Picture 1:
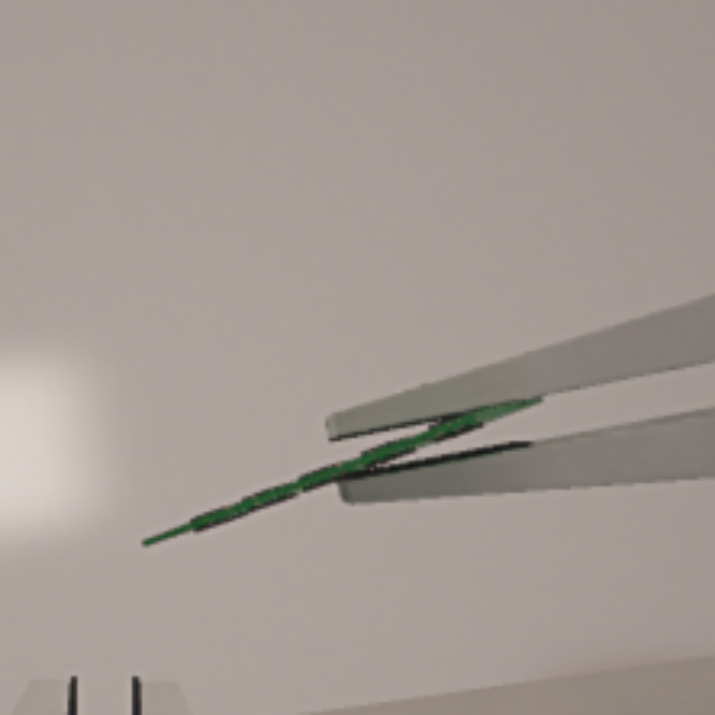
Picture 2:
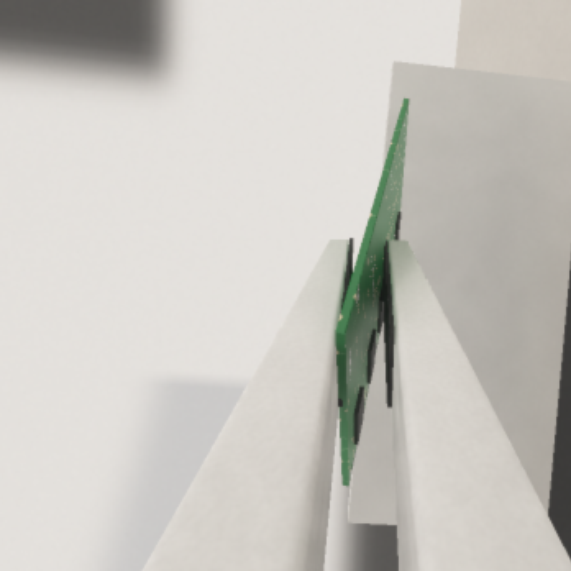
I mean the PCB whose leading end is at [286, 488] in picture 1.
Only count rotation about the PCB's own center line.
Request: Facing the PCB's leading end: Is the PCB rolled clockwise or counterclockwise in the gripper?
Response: counterclockwise
